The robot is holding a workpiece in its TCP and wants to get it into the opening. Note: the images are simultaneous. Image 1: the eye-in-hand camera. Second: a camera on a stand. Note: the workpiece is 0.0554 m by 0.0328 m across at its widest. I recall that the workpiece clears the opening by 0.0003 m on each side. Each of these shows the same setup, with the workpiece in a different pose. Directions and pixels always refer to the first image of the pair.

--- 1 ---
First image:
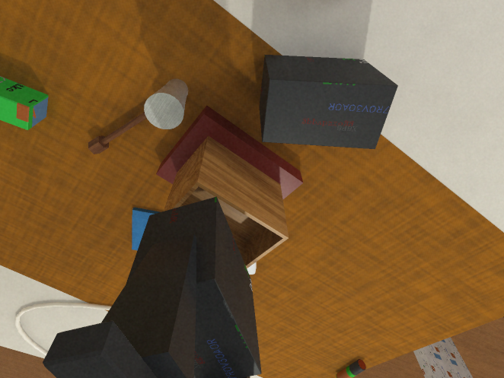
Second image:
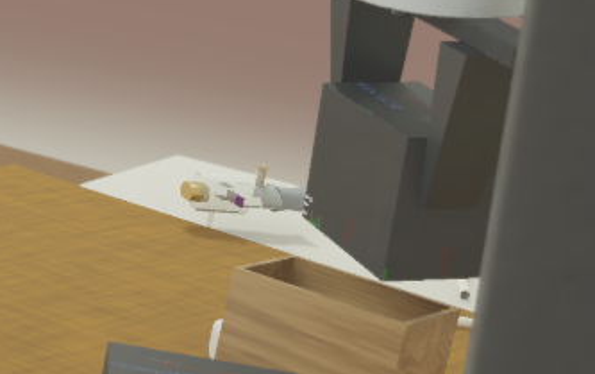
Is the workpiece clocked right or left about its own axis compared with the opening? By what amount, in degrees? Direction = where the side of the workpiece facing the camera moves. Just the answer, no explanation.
right, 34.6°
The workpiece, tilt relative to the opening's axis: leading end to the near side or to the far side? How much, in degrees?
far side, 6.4°
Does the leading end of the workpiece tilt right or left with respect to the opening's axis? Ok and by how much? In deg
left, 4.0°
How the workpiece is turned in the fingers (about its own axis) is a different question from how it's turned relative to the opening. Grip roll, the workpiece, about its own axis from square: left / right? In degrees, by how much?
0.0°
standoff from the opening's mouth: 15.7 mm

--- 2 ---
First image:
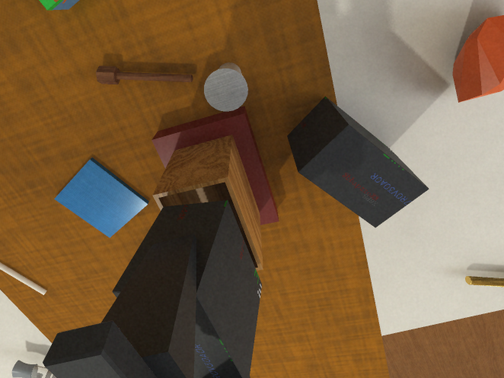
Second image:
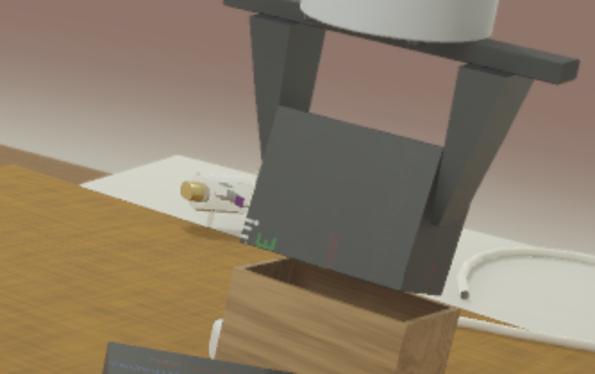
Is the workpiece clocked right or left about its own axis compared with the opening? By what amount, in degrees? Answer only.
0.0°
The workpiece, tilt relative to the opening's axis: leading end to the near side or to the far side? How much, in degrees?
near side, 5.3°
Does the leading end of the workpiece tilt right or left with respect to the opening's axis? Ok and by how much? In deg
right, 9.1°
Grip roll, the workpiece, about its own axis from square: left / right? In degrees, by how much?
0.0°
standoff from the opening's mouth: 5.3 mm

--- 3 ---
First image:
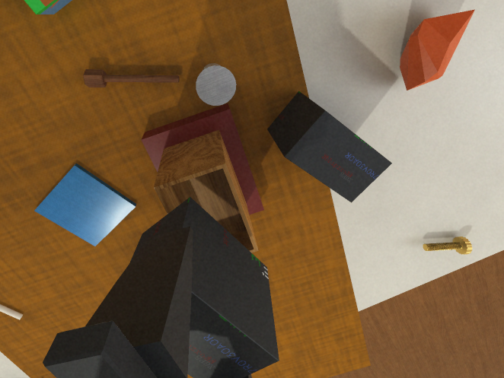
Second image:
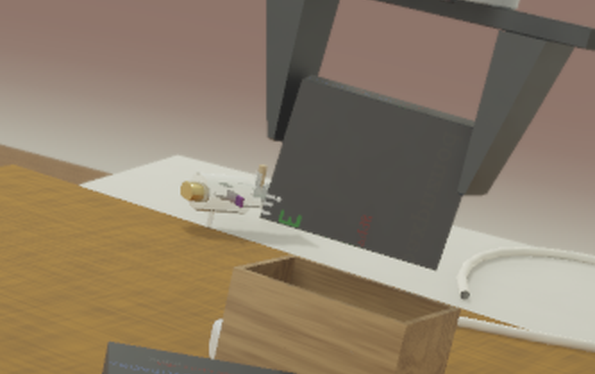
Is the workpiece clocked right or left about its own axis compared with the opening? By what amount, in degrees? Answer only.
left, 23.5°
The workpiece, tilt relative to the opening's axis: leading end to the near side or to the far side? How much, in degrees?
far side, 0.4°
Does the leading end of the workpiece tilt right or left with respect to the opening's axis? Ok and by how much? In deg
right, 6.8°
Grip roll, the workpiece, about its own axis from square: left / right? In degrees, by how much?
left, 23.6°
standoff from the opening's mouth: 14.2 mm

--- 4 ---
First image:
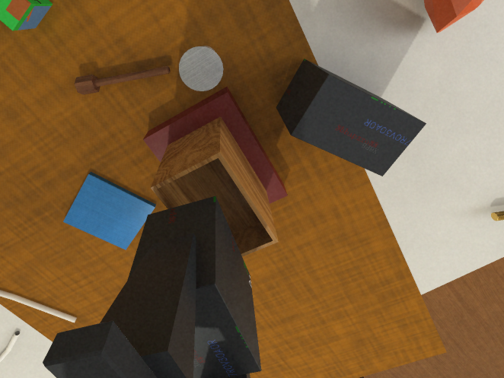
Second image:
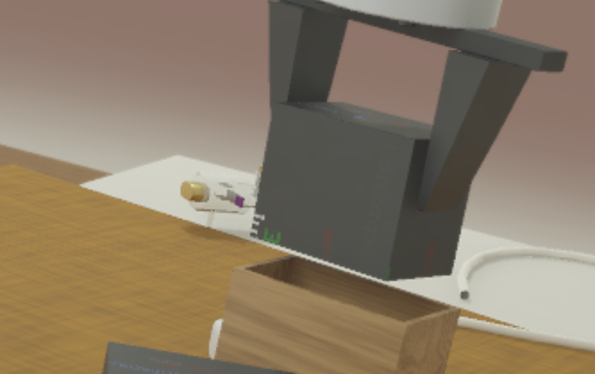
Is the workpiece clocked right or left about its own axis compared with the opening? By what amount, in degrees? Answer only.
right, 11.5°
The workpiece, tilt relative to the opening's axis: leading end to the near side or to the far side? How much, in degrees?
near side, 2.2°
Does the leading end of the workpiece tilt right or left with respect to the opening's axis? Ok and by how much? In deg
left, 1.2°
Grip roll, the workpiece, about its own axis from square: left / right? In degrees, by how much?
0.0°
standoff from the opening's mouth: 6.6 mm
